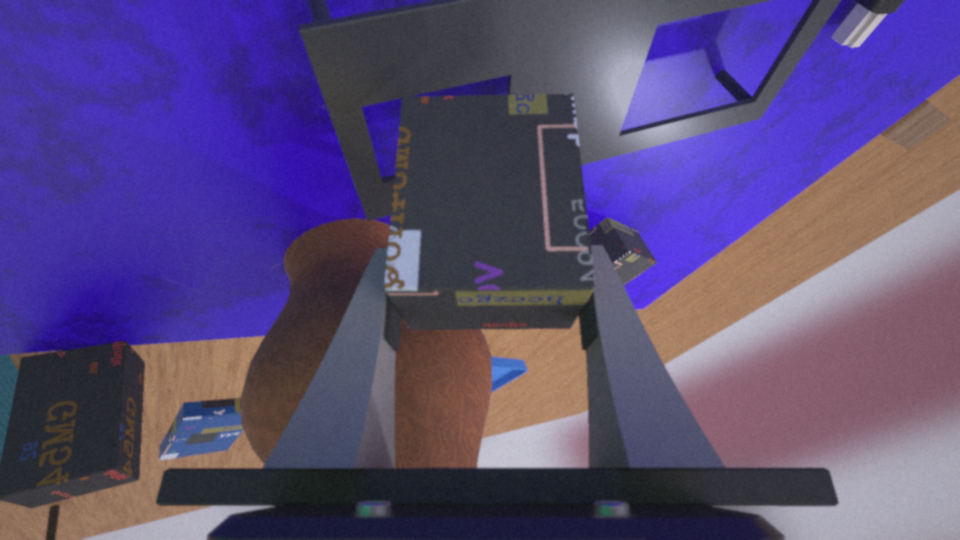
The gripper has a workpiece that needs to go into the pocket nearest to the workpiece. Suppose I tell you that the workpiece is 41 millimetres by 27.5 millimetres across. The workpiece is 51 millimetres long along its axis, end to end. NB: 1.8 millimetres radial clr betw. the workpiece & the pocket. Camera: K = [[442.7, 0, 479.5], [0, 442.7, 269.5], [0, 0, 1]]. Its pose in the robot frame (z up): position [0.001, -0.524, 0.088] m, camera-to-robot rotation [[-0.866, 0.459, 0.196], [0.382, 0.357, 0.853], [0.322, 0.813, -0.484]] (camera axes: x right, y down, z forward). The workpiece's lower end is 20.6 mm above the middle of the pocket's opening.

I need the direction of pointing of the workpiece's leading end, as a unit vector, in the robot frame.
[-0.34, 0.02, -0.94]
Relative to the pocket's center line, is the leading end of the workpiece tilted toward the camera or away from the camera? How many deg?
toward, 1°
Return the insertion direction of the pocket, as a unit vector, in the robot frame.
[0.00, 0.00, -1.00]
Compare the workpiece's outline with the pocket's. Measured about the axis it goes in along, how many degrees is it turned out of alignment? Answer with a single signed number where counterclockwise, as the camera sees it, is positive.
+3 degrees
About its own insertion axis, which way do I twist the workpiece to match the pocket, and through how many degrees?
Clockwise, through 3 degrees.
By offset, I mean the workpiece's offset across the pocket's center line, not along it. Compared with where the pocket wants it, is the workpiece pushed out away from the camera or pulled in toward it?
Pulled in
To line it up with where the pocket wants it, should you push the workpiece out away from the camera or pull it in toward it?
Push out
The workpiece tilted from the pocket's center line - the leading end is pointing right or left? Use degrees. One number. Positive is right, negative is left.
+20
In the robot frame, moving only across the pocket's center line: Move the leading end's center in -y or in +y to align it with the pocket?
+y
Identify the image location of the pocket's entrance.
(442,132)
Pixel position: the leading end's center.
(487,132)
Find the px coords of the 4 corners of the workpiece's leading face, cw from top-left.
(405,96), (570,93), (555,162), (421,164)
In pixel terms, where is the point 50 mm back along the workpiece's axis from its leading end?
(489,310)
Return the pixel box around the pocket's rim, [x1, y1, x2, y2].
[361, 74, 511, 183]
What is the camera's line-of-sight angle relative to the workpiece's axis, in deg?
49°
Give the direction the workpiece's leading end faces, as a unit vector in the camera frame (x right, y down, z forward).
[0.00, -0.91, 0.41]
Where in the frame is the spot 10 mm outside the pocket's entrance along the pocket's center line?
(451,154)
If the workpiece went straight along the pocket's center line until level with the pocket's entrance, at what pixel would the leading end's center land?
(464,85)
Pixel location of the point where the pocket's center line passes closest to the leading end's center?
(462,178)
